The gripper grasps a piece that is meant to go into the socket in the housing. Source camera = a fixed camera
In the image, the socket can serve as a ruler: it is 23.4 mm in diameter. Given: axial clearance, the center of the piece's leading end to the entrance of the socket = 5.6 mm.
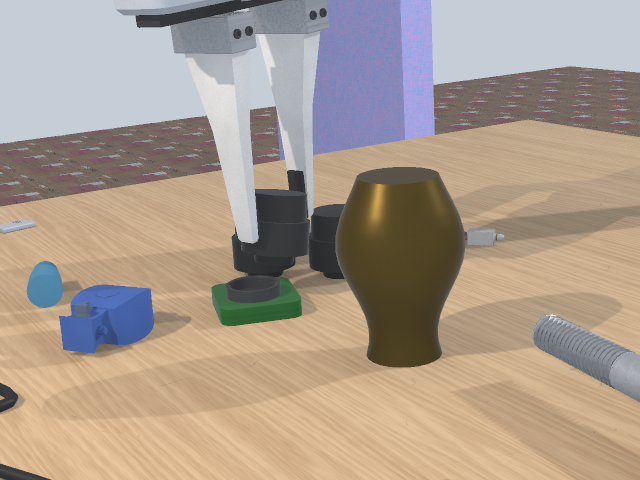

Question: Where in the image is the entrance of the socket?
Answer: x=253, y=283
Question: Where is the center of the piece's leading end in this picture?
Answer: x=274, y=262
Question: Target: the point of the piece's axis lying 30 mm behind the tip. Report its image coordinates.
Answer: x=277, y=205
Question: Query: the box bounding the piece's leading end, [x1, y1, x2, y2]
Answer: [255, 259, 292, 265]
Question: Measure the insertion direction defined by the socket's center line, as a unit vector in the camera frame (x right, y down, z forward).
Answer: [0.05, 0.96, 0.26]
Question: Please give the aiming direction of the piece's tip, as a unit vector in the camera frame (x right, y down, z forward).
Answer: [-0.07, 0.99, 0.15]
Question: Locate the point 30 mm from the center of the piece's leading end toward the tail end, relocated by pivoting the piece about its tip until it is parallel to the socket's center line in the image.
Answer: x=270, y=206
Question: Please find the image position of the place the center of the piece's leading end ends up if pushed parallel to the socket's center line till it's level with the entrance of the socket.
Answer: x=274, y=272
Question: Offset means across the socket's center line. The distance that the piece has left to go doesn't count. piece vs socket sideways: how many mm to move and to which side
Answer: 11.5 mm, left
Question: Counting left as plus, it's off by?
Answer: -11.5 mm
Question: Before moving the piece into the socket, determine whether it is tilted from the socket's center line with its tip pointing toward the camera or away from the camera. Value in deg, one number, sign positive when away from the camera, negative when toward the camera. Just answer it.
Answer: -6.1
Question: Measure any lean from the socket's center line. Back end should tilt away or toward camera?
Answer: toward
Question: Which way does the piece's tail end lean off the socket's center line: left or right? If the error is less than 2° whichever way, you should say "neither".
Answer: right
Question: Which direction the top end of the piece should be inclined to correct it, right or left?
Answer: It should be inclined to the left.
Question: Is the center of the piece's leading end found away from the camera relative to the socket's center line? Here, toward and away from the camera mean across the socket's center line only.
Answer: yes
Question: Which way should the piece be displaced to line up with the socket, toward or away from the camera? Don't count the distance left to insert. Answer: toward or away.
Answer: toward
